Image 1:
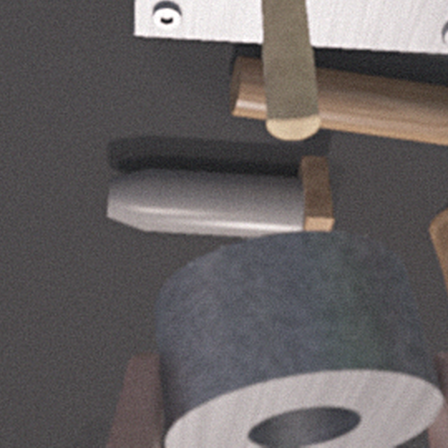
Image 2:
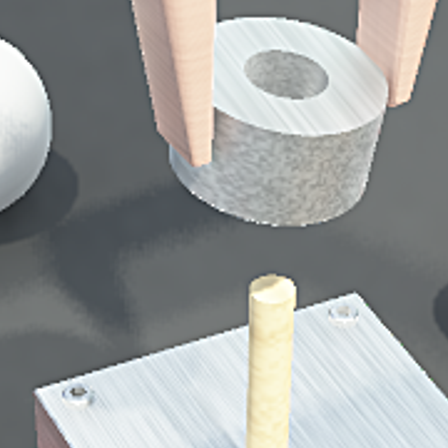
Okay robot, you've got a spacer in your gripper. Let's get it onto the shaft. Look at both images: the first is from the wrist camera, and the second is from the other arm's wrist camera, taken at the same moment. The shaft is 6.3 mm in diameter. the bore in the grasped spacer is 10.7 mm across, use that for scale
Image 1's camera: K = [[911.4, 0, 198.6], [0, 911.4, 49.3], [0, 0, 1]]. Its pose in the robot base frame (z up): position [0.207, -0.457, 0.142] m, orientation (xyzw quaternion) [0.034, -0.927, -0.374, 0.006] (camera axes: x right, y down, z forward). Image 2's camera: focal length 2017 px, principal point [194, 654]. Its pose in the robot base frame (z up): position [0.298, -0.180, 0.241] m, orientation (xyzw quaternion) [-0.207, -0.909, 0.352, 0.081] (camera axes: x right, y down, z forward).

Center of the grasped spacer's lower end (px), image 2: [267, 165]

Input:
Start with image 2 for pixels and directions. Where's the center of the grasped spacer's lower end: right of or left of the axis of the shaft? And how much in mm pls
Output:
1.3 mm left
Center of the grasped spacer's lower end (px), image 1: [279, 294]

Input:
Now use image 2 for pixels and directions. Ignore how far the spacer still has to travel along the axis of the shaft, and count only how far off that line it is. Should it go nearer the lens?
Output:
No

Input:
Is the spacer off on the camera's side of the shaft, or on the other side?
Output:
the camera's side
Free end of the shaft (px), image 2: [272, 289]
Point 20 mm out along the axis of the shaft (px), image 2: [276, 165]
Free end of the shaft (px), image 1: [293, 122]
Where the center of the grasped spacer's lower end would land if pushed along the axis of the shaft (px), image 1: [270, 131]

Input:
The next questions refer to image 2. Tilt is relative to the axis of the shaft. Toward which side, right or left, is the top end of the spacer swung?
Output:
right
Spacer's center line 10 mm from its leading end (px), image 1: [297, 391]
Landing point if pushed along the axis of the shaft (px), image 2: [262, 301]
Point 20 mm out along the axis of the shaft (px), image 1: [305, 269]

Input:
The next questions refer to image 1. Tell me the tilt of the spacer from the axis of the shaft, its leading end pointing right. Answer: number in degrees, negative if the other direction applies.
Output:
-7
